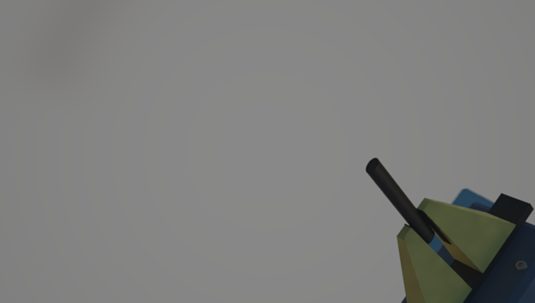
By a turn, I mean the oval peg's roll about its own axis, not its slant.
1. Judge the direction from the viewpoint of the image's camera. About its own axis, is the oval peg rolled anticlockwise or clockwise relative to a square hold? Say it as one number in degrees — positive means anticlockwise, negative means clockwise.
18

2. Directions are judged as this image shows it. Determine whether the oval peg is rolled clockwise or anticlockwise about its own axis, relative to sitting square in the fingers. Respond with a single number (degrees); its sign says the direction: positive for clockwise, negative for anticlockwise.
-18
